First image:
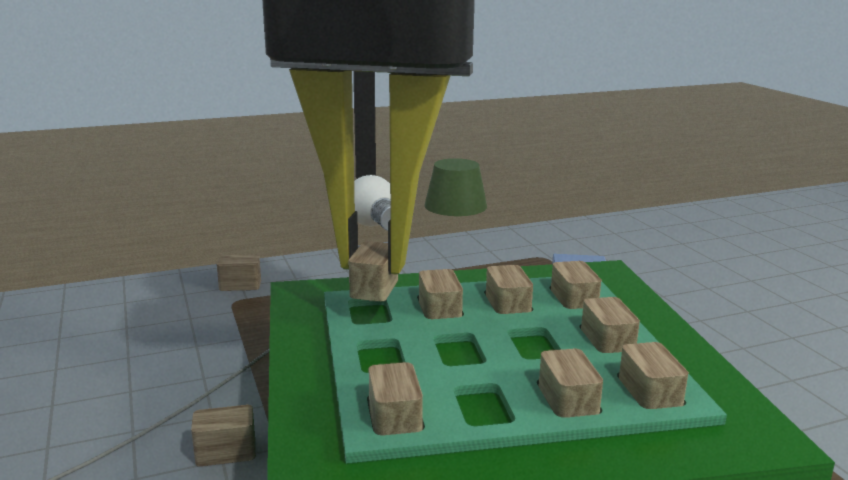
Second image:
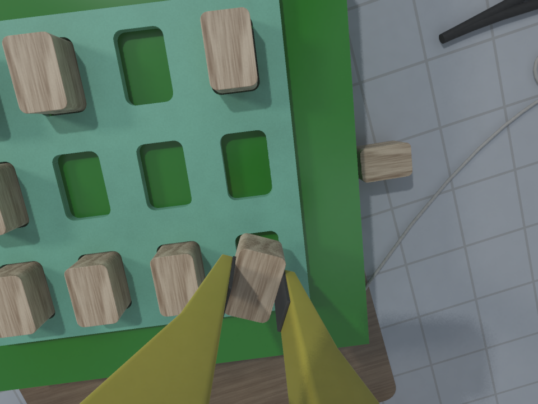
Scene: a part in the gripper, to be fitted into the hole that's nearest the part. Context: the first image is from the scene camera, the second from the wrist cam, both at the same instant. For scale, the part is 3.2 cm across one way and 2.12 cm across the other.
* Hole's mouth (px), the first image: (369, 310)
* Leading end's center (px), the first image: (374, 288)
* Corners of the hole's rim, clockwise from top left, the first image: (347, 299), (385, 296), (393, 322), (352, 325)
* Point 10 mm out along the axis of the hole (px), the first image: (369, 294)
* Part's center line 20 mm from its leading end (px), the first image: (373, 256)
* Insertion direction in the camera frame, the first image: [-0.01, 0.93, 0.37]
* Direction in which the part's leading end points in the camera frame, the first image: [-0.01, 0.93, 0.37]
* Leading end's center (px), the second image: (254, 266)
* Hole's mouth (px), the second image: (259, 262)
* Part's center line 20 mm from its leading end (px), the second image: (254, 284)
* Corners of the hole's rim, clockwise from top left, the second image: (233, 235), (277, 229), (284, 288), (242, 294)
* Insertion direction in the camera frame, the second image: [-0.04, -0.22, 0.97]
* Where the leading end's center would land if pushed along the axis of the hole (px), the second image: (254, 254)
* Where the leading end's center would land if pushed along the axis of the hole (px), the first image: (374, 313)
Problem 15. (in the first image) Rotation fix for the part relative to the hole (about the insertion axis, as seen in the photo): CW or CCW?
CCW
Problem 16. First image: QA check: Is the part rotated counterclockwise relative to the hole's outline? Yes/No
No
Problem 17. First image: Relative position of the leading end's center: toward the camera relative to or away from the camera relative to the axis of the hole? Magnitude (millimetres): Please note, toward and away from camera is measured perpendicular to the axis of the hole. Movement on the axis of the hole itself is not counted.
Toward, 4.7 mm
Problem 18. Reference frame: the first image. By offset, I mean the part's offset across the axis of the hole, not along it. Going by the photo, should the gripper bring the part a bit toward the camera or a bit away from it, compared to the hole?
A bit away from the camera, 4.7 mm.
